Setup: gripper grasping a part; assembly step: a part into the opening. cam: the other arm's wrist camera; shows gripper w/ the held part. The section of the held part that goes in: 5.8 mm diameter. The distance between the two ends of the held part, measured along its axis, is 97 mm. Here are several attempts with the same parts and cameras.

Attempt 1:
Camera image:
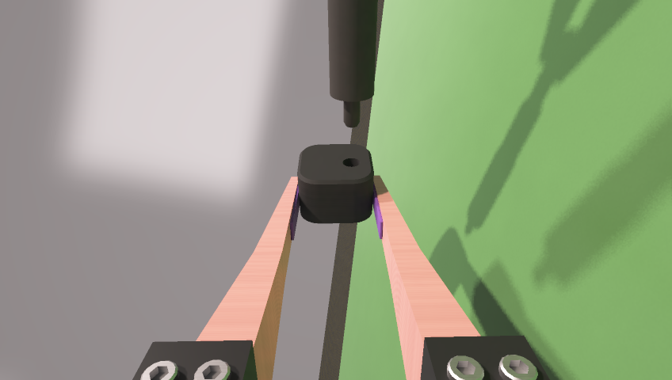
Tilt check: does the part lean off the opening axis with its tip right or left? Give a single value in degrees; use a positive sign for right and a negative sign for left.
0.0
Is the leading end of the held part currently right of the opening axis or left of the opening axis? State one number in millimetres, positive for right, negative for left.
0
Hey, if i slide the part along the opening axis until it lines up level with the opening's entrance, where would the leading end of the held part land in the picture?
[351, 162]

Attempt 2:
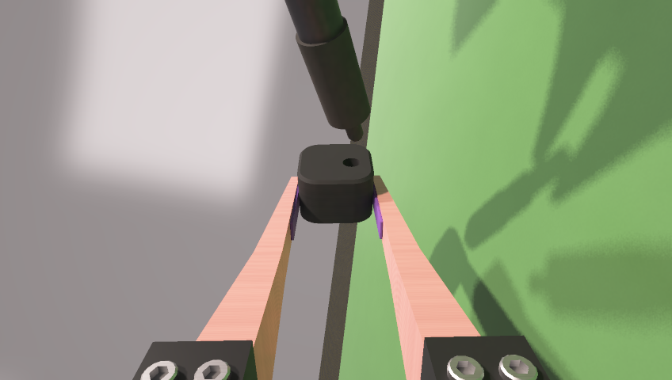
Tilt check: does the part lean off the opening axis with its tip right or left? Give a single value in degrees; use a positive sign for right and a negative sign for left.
13.9
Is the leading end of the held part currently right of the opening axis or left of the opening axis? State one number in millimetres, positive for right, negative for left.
2
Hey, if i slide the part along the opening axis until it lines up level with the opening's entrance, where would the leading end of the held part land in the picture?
[356, 163]

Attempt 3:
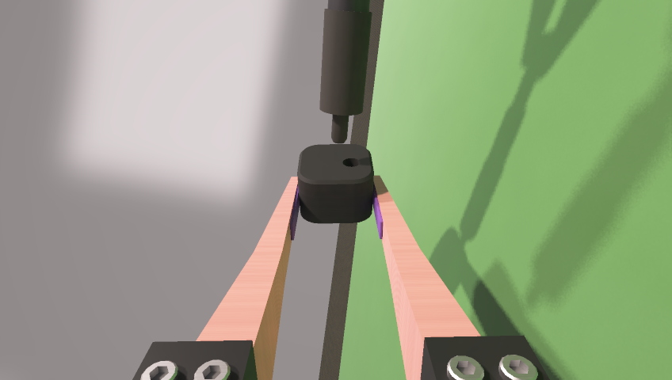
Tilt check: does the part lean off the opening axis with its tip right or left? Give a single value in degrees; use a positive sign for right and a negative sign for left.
-4.4
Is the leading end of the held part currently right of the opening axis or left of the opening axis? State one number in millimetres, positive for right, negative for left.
-5
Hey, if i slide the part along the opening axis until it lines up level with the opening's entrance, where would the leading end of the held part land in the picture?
[339, 165]
